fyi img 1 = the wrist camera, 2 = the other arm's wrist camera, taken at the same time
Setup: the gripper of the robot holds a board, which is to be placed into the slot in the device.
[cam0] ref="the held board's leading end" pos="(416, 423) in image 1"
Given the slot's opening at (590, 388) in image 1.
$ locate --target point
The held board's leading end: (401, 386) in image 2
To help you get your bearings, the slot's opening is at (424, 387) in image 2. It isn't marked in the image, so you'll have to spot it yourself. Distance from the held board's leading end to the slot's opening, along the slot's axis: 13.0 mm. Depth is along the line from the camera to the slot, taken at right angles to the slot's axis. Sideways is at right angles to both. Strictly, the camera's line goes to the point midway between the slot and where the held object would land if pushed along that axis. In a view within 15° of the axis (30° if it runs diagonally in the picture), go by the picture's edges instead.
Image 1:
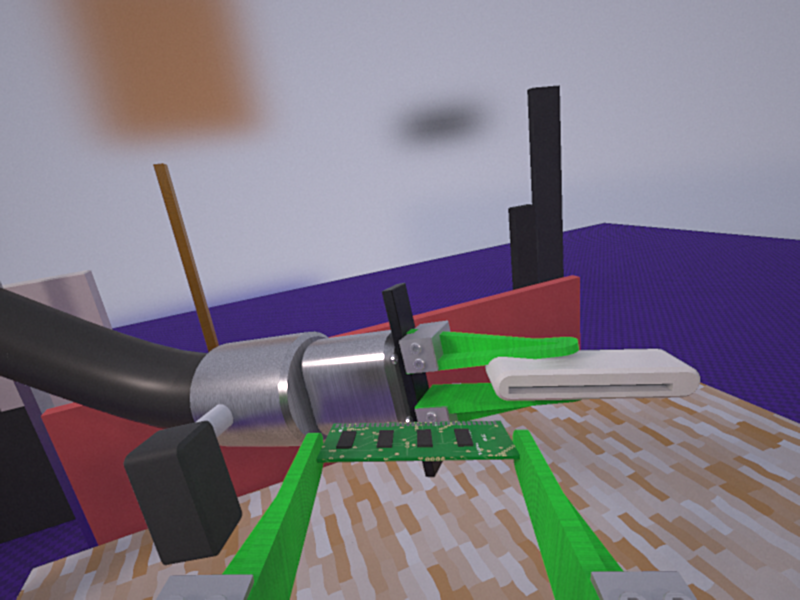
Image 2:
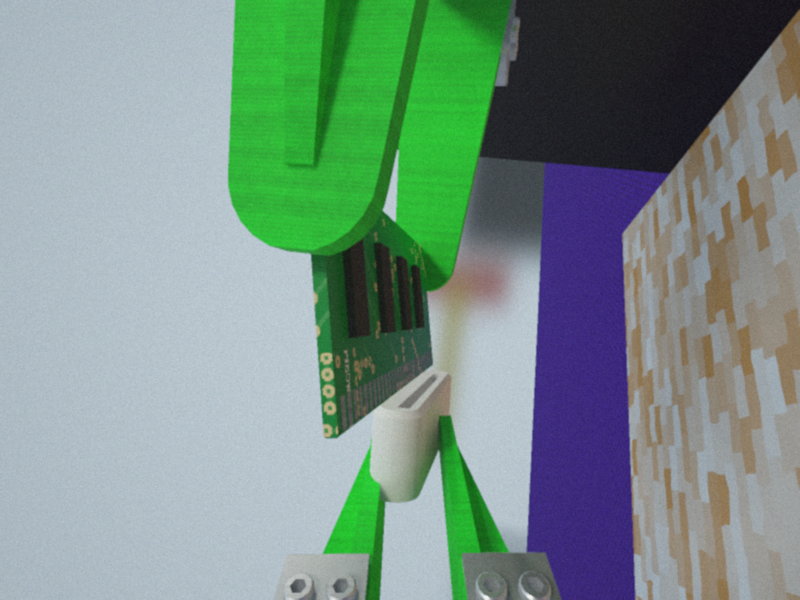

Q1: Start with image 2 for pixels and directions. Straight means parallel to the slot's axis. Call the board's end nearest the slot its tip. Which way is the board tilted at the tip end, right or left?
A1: Right
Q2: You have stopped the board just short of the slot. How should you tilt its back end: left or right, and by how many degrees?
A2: Right, 8°
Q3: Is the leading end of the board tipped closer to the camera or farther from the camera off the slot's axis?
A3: Closer
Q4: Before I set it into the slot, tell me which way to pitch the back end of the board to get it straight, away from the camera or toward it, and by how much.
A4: Toward the camera by 2°
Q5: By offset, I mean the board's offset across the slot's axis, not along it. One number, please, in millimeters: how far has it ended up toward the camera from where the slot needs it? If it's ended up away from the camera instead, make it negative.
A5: +73.7 mm
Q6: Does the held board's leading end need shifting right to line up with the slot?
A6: Yes
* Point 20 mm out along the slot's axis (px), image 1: (612, 411)
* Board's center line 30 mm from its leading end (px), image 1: (417, 458)
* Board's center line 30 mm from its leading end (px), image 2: (388, 221)
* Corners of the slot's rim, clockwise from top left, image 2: (397, 407), (433, 373), (441, 374), (409, 408)
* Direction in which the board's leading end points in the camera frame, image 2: [0.08, 1.00, -0.06]
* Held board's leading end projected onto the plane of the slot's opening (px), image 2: (397, 459)
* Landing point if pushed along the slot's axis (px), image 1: (416, 408)
